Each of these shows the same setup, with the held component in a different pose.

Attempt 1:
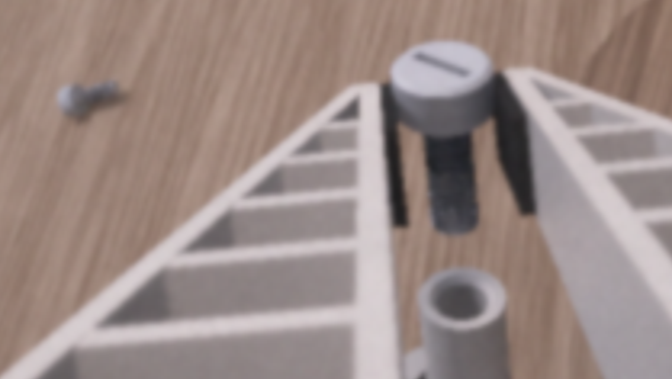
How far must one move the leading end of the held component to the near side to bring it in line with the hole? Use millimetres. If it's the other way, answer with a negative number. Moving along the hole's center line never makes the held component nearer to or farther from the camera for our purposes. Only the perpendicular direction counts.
0.0
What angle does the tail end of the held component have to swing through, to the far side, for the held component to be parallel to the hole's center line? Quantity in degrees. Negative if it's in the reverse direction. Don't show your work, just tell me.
0
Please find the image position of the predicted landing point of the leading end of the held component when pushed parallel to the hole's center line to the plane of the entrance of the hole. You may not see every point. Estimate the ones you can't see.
(461, 297)
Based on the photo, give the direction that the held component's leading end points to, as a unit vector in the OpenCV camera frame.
[0.12, 0.91, 0.41]

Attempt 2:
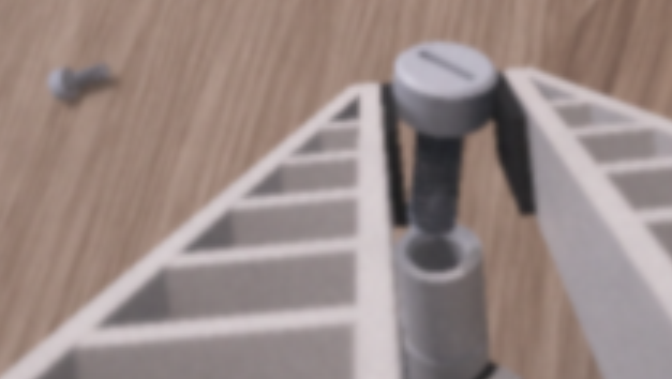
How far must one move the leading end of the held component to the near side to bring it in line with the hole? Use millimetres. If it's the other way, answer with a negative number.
-1.6
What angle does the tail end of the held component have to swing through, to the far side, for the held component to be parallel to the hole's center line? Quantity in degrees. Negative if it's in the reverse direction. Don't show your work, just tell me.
0
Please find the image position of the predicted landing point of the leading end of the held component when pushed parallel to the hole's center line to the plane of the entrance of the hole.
(435, 257)
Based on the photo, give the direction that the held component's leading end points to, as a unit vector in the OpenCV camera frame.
[-0.03, 0.91, 0.41]

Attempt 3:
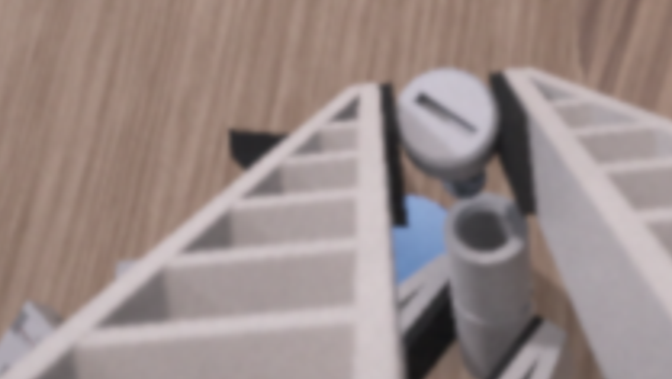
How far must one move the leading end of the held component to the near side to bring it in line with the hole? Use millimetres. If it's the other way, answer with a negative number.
4.0
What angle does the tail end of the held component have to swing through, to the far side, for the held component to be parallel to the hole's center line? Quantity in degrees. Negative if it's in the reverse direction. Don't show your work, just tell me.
22
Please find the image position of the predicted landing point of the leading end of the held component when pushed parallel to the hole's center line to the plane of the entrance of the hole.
(468, 209)
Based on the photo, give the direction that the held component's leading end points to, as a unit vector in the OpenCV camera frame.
[0.21, 0.49, 0.84]

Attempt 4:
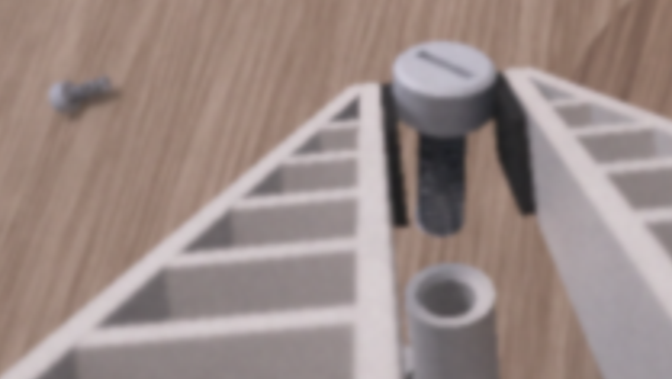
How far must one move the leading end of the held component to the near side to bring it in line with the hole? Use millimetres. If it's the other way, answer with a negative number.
4.4
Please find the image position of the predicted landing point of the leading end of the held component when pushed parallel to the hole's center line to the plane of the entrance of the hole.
(444, 275)
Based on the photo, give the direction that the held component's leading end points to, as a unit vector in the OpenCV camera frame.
[0.02, 0.91, 0.41]

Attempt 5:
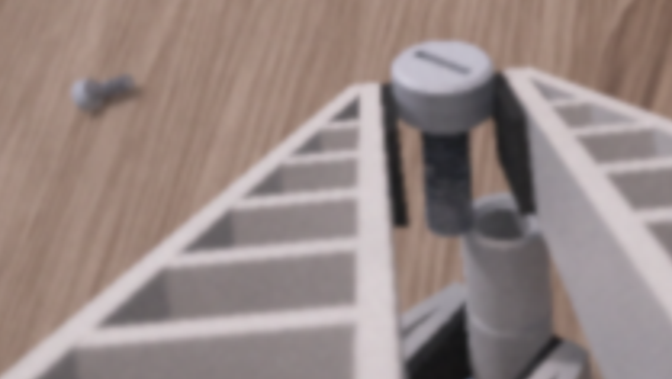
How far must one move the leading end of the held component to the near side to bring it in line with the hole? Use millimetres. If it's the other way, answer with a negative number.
-4.4
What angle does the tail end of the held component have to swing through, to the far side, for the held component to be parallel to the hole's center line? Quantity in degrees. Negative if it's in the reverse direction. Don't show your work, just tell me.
0
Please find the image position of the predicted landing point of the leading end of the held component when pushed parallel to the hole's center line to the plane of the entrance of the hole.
(451, 239)
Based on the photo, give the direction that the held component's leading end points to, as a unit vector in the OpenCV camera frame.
[0.08, 0.92, 0.38]

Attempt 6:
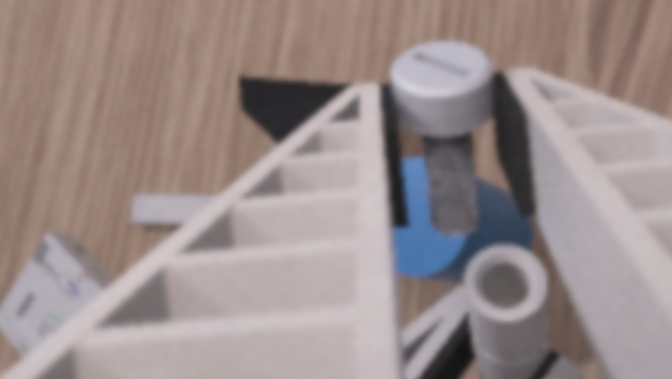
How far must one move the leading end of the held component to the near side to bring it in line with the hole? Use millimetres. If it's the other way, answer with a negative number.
-2.1
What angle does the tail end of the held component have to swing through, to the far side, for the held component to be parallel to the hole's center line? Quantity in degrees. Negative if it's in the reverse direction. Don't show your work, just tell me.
-21
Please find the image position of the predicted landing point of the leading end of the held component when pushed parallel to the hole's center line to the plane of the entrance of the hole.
(467, 296)
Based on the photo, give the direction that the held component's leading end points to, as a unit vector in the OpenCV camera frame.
[0.12, 0.91, 0.41]

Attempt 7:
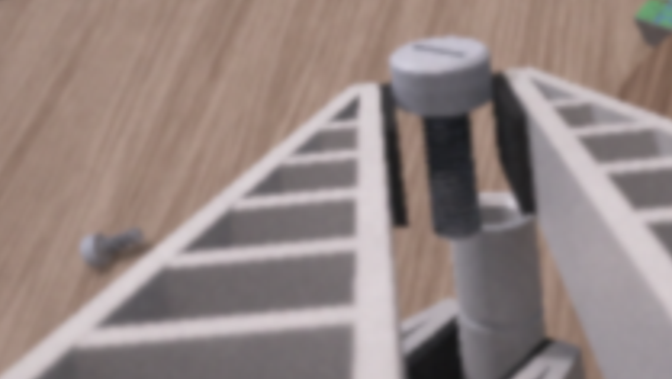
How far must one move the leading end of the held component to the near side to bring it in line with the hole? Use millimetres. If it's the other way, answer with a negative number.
-10.1
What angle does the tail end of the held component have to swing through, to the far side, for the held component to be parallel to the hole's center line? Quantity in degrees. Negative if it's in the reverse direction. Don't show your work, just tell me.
0
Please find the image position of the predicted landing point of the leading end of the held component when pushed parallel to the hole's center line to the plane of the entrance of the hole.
(458, 240)
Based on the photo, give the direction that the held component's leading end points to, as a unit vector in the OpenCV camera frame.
[0.12, 0.98, 0.18]

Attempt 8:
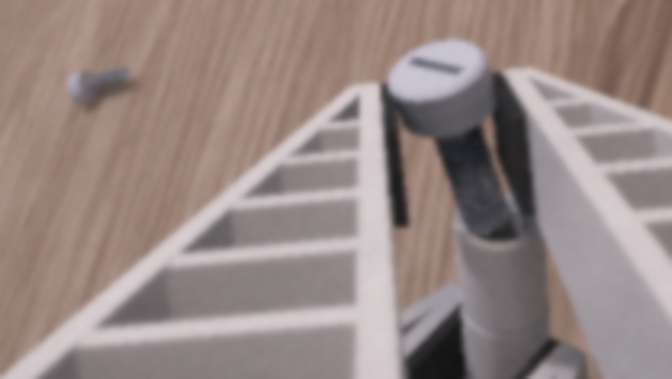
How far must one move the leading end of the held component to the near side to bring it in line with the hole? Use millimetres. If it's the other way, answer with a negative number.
-0.3
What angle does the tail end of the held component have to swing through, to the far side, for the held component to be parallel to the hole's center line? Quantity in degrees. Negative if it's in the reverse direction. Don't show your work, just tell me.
2
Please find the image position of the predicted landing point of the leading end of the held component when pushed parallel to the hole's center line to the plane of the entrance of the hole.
(486, 222)
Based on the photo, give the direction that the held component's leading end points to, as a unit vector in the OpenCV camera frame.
[0.32, 0.87, 0.37]
